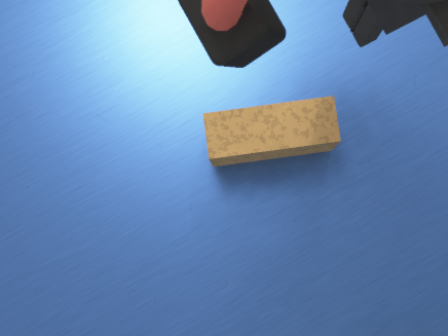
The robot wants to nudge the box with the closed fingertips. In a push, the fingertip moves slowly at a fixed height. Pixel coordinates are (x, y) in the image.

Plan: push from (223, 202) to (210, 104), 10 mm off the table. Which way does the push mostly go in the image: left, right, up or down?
up

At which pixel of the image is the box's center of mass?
(270, 133)

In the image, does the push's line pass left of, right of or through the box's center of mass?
Left of it

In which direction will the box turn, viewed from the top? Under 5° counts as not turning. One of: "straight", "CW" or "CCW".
CW
